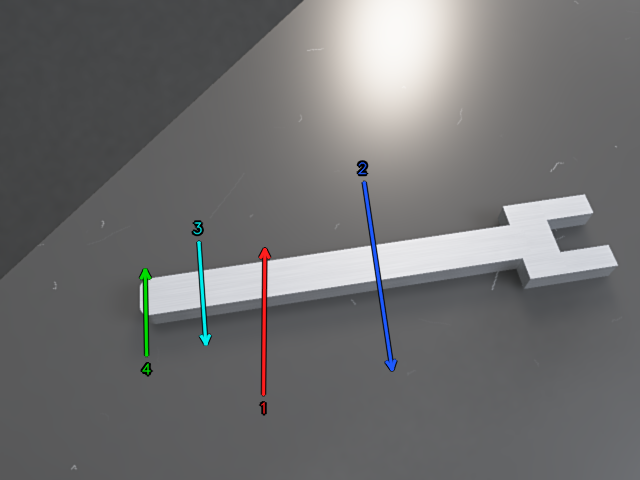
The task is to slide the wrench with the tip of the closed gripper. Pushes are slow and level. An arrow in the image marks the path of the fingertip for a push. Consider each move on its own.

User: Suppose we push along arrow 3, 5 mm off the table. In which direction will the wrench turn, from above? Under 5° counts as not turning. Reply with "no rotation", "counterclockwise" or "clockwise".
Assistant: counterclockwise

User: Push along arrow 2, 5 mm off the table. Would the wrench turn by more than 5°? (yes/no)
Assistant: yes
